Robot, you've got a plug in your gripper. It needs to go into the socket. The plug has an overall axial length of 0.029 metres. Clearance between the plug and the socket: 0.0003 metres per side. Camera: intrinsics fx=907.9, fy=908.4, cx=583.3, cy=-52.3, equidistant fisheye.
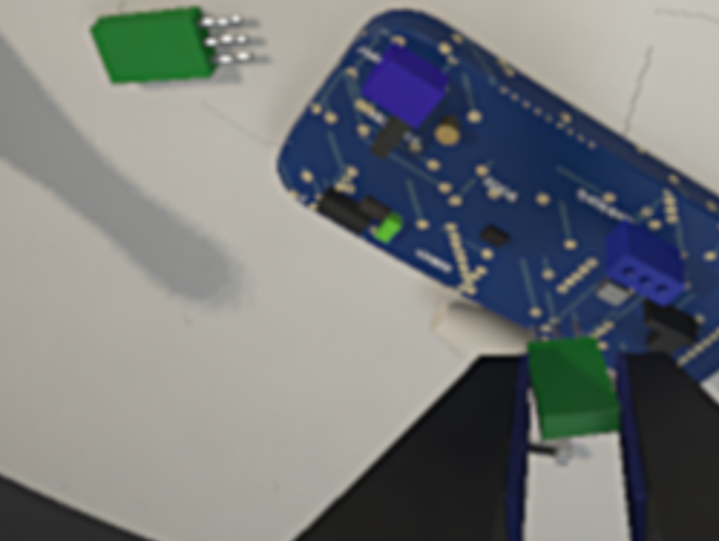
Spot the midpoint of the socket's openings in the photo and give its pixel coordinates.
[645, 280]
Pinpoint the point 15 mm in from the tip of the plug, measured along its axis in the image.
[567, 373]
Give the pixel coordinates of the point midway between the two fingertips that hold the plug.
[573, 385]
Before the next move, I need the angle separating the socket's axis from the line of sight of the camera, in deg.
46
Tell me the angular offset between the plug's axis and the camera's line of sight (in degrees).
31
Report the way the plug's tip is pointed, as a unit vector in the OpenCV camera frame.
[-0.15, -0.12, 0.98]
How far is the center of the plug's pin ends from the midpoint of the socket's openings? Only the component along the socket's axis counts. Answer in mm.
1.9 mm
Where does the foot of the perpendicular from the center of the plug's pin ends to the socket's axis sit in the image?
[645, 289]
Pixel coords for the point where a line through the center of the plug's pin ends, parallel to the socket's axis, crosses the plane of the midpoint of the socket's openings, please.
[555, 317]
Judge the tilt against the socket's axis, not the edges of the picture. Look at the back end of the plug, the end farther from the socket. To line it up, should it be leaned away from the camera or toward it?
Away
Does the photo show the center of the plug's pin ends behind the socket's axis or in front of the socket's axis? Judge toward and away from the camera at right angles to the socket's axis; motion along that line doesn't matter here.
behind
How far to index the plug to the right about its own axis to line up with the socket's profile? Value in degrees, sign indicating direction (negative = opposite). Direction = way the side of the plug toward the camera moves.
37
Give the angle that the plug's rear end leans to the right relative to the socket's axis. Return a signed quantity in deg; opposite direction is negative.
10
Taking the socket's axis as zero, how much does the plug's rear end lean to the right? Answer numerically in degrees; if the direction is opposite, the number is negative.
10
